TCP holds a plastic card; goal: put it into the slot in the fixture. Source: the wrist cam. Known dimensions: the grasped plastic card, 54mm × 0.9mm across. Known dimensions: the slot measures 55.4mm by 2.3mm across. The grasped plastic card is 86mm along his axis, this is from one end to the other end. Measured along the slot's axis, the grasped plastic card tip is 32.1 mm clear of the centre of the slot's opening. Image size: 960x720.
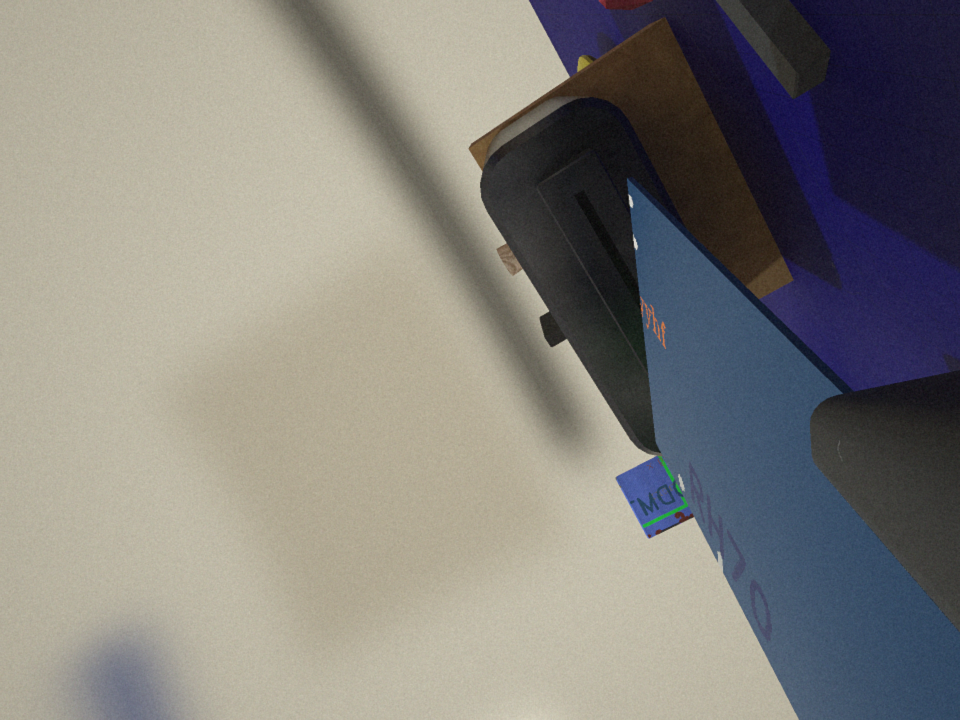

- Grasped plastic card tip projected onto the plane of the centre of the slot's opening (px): [616, 278]

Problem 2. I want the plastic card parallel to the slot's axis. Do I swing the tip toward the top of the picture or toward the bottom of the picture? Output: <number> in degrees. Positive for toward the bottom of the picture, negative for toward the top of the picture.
9

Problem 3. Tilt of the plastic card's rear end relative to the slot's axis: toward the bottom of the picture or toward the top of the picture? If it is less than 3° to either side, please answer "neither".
Down

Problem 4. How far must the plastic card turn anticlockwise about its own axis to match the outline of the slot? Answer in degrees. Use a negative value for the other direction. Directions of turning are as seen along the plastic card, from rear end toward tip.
20

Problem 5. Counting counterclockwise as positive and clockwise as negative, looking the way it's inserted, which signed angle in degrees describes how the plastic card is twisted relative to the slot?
-20°
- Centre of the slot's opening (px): [640, 299]
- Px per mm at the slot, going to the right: 4.5

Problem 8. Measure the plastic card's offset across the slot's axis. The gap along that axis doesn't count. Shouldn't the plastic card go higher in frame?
No

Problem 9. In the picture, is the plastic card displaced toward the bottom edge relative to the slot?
No
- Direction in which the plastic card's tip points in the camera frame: [-0.09, -0.51, 0.86]
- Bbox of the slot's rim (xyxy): [574, 190, 699, 397]
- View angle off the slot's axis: 20°
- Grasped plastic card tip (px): [645, 324]
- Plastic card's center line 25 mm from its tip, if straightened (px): [679, 380]

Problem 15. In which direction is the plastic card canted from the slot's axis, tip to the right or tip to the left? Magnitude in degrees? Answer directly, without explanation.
7° left

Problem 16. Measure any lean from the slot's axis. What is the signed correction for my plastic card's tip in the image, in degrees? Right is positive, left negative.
7°
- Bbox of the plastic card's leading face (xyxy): [627, 184, 659, 436]

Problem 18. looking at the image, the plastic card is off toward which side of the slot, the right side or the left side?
the left side

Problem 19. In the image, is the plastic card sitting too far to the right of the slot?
No
